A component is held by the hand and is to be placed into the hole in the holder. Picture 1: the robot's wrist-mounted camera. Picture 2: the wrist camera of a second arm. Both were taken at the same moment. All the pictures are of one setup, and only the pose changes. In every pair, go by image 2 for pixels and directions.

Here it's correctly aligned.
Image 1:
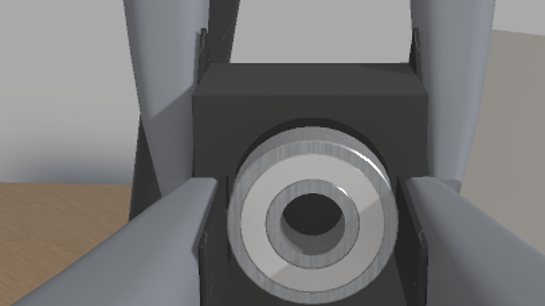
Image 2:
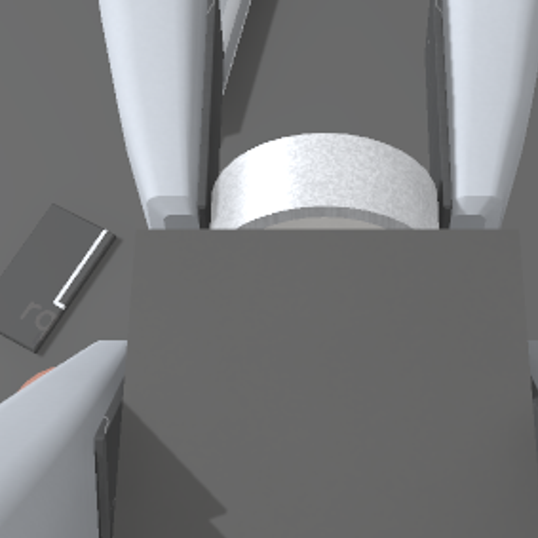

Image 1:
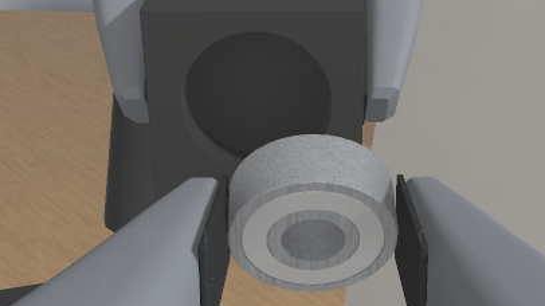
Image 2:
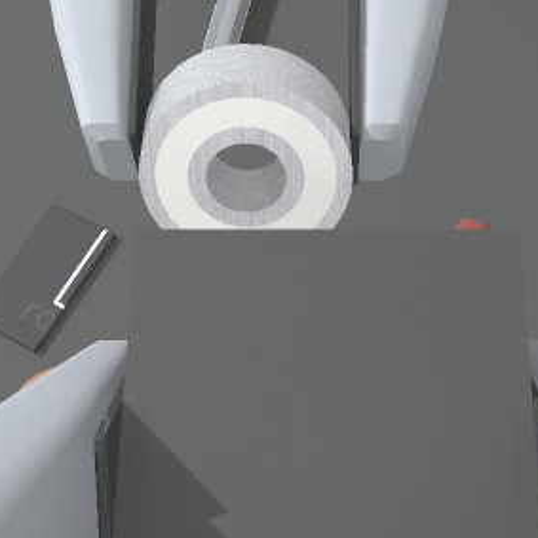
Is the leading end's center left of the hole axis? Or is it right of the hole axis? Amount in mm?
Left, 10.8 mm
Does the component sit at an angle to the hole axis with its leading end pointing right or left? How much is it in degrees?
Right, 1 degree
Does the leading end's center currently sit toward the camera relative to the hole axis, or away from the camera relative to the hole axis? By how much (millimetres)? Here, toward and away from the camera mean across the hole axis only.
Away, 7.5 mm

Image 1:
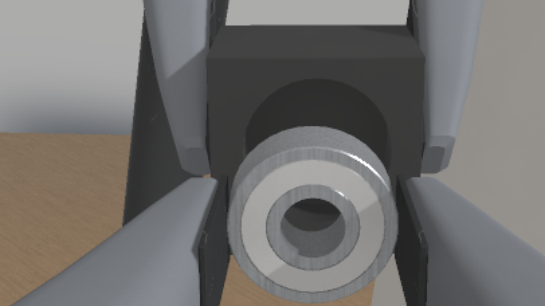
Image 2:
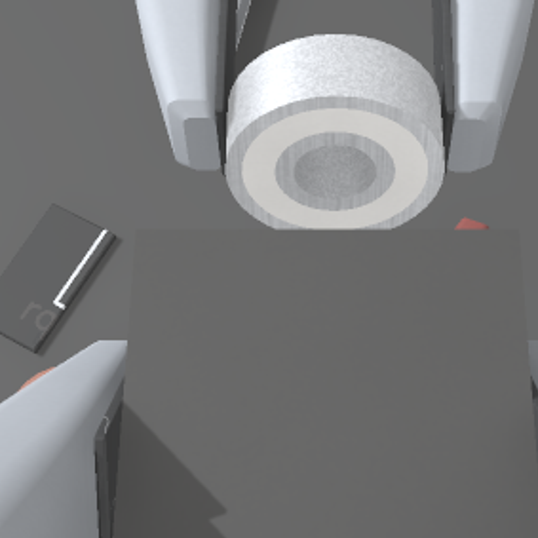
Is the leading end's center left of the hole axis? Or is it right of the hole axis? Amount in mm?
Right, 1.4 mm
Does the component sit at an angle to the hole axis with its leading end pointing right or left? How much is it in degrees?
0 degrees
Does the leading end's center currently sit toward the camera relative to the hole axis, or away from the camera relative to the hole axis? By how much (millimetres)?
Away, 2.7 mm

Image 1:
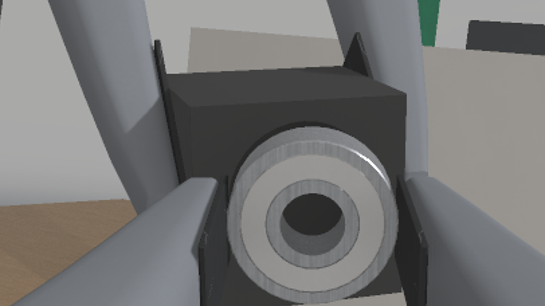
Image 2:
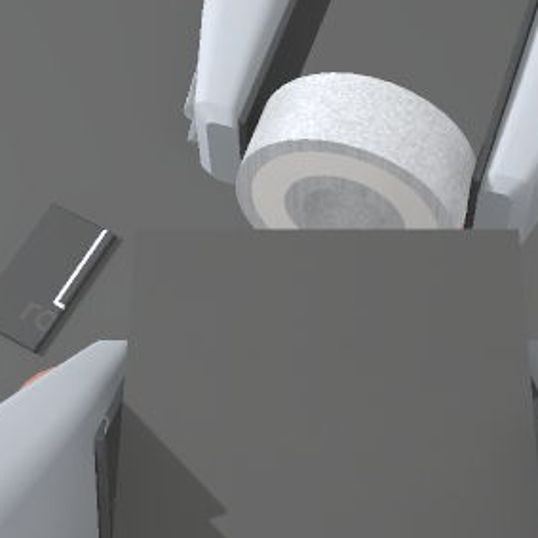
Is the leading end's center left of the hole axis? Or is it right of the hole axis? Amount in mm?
Right, 2.6 mm
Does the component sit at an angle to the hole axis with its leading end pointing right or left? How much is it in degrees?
Left, 17 degrees
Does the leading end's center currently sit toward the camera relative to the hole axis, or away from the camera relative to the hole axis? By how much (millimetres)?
Toward, 2.2 mm

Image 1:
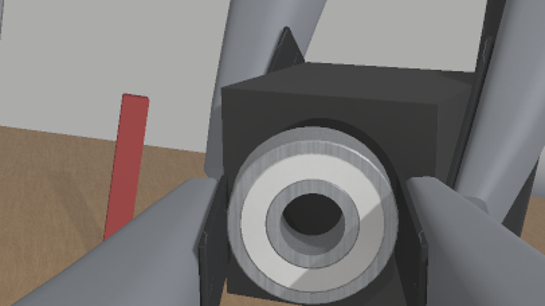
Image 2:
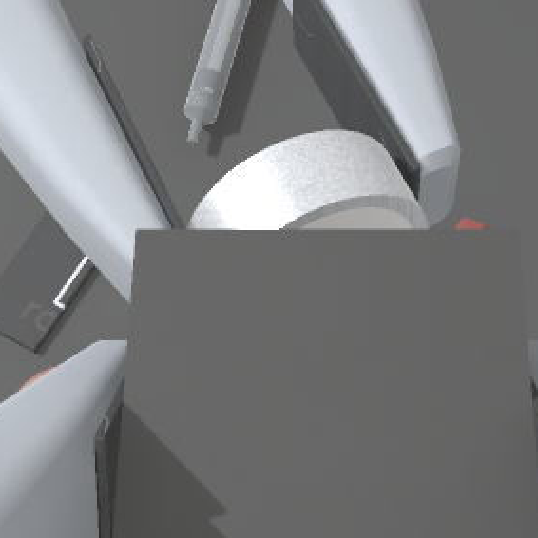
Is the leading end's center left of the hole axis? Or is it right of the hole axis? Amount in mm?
0.0 mm
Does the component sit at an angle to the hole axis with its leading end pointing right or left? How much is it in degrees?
Right, 24 degrees
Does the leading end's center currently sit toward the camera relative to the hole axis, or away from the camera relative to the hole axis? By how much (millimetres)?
0.0 mm
